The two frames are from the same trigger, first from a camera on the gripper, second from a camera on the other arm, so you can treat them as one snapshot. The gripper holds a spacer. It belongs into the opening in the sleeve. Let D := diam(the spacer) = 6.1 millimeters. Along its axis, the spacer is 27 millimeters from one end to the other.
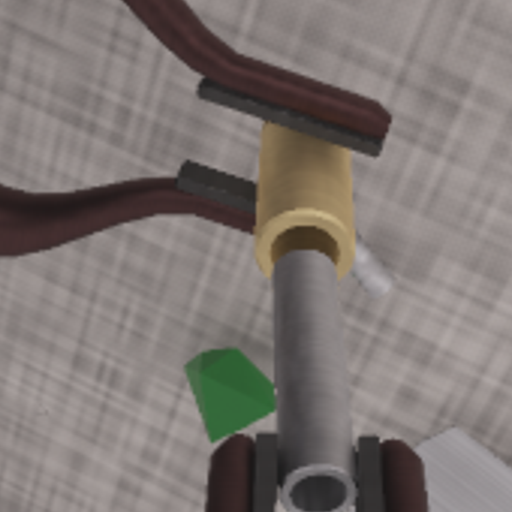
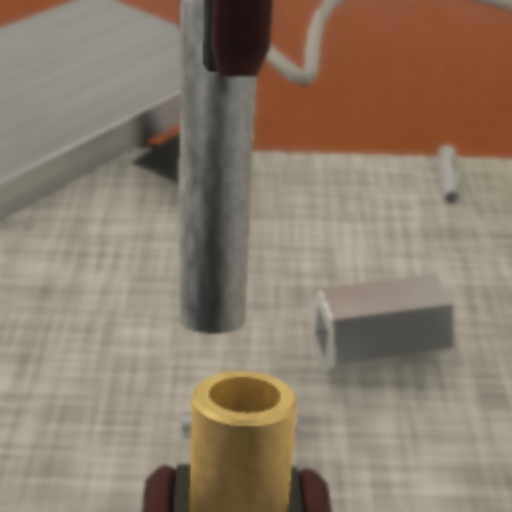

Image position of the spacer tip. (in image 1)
(304, 275)

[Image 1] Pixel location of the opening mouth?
(304, 253)

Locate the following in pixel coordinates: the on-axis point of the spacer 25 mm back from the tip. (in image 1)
(317, 476)

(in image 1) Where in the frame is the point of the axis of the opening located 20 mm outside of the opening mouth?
(304, 390)

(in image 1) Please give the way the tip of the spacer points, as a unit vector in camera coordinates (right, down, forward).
[-0.06, -0.62, 0.78]

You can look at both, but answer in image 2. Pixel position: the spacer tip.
(212, 320)

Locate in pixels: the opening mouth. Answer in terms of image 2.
(244, 394)

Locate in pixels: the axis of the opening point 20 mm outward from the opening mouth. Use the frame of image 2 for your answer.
(256, 193)

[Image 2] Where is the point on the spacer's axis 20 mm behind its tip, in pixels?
(217, 92)

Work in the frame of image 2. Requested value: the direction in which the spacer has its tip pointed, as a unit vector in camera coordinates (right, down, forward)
[-0.04, 0.92, 0.40]

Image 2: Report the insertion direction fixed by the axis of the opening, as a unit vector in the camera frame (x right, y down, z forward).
[-0.05, 0.90, 0.44]

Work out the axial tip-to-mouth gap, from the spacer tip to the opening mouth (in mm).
8.3 mm

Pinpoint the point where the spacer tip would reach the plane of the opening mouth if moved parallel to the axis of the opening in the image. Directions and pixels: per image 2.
(209, 398)

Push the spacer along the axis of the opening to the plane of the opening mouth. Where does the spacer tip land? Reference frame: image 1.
(304, 224)

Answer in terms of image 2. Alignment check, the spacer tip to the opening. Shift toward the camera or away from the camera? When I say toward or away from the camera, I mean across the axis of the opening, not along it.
away

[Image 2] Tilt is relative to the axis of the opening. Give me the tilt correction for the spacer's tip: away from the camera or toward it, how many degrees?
Away from the camera, 2°

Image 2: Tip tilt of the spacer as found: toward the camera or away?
As found, the tip is tilted 2° toward the camera.
